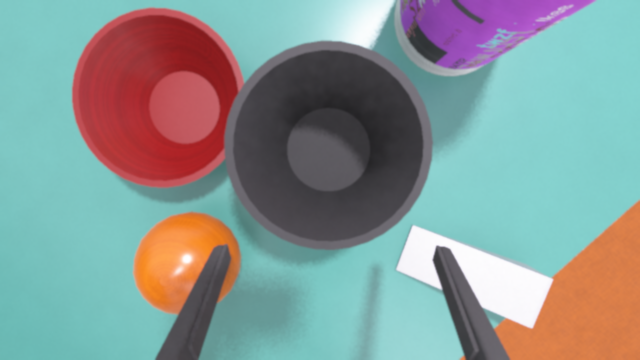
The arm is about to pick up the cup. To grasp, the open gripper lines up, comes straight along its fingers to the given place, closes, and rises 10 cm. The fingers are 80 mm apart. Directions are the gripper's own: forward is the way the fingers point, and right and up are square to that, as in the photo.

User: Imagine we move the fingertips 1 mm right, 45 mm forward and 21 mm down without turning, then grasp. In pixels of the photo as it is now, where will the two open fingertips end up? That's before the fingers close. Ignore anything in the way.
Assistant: (259, 215) and (406, 215)

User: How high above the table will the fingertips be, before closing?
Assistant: 24 mm

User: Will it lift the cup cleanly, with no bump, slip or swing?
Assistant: No

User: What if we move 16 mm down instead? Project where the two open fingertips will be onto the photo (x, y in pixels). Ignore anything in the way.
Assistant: (236, 276) and (426, 278)

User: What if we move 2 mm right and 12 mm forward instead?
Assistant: (241, 229) and (431, 230)

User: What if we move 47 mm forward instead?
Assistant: (253, 183) and (409, 183)

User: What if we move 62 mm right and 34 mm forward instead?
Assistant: (376, 198) and (547, 198)
